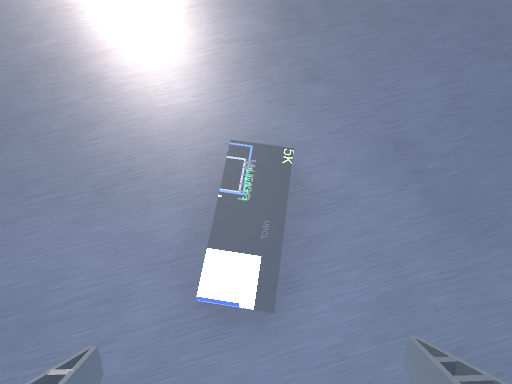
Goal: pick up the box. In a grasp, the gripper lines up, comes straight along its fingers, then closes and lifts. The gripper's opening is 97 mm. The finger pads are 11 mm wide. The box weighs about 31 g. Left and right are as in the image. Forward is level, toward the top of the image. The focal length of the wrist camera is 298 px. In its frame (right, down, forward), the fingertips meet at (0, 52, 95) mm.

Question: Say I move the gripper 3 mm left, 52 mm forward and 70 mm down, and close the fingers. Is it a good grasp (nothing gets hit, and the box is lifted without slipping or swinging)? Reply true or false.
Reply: true

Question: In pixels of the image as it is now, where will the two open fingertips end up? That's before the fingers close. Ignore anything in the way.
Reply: (168, 245) and (329, 241)

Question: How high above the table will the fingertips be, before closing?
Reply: 17 mm
